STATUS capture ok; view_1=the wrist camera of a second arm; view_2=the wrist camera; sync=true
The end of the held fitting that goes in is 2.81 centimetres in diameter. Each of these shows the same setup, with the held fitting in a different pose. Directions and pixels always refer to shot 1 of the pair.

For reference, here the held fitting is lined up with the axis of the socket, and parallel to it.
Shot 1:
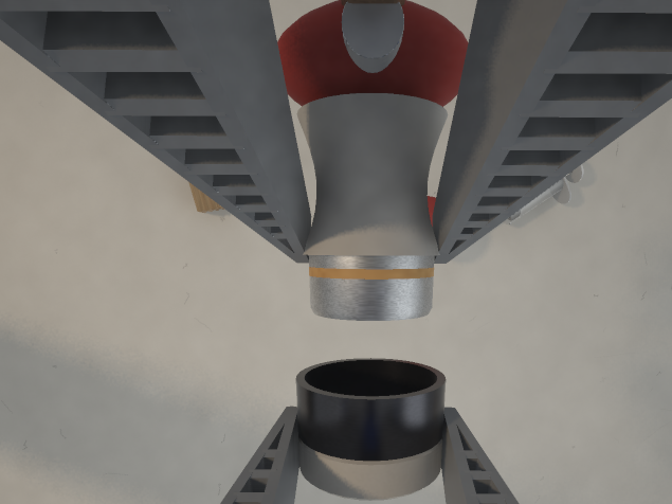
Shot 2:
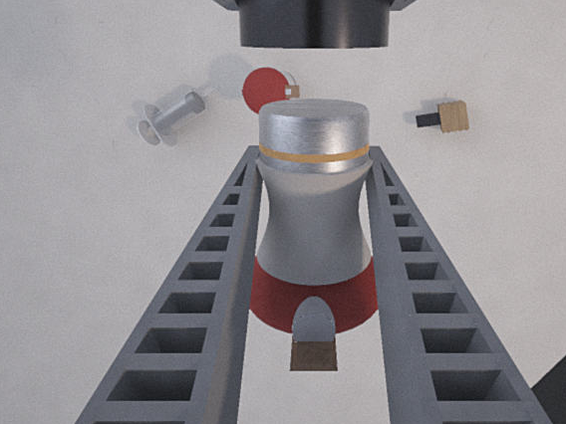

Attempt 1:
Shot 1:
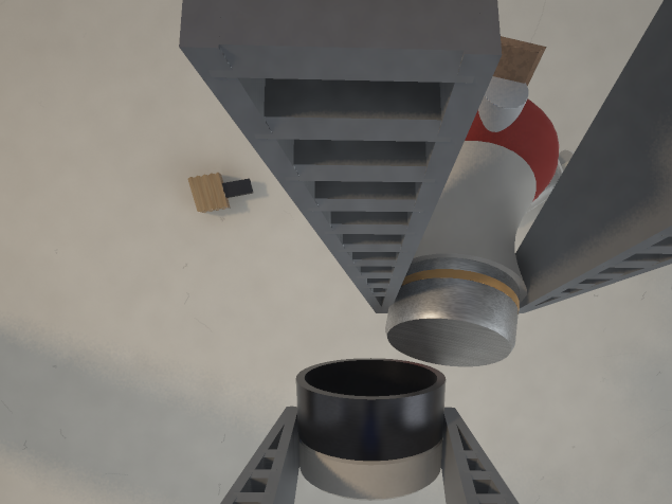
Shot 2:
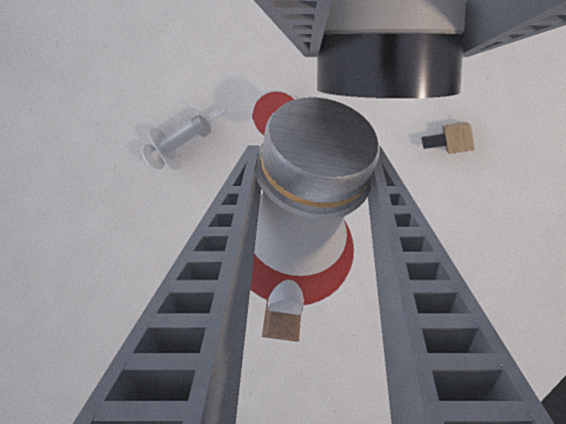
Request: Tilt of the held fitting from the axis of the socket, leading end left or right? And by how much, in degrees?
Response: 7.1° left
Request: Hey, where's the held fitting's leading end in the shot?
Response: (447, 345)
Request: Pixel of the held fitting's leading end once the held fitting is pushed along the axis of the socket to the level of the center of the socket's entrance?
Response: (445, 386)

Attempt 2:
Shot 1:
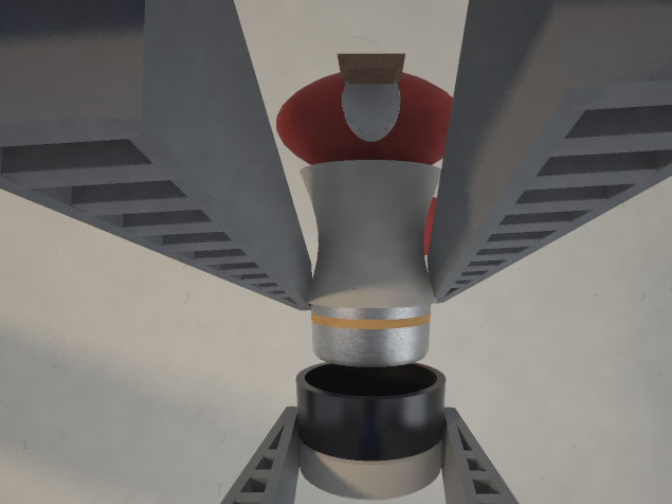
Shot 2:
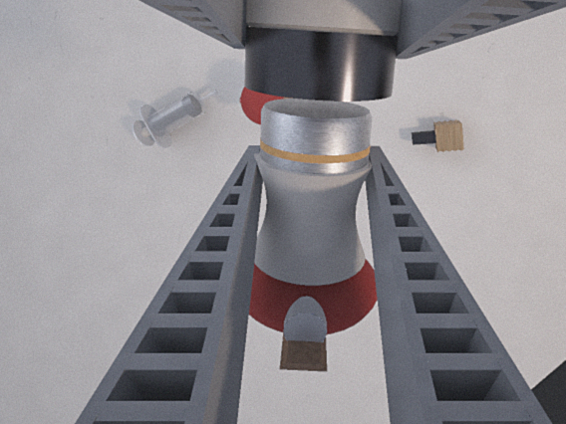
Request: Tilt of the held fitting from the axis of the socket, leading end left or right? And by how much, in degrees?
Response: 0.2° right
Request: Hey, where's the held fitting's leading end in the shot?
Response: (370, 353)
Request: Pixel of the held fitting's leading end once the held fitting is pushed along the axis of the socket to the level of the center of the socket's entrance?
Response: (370, 373)
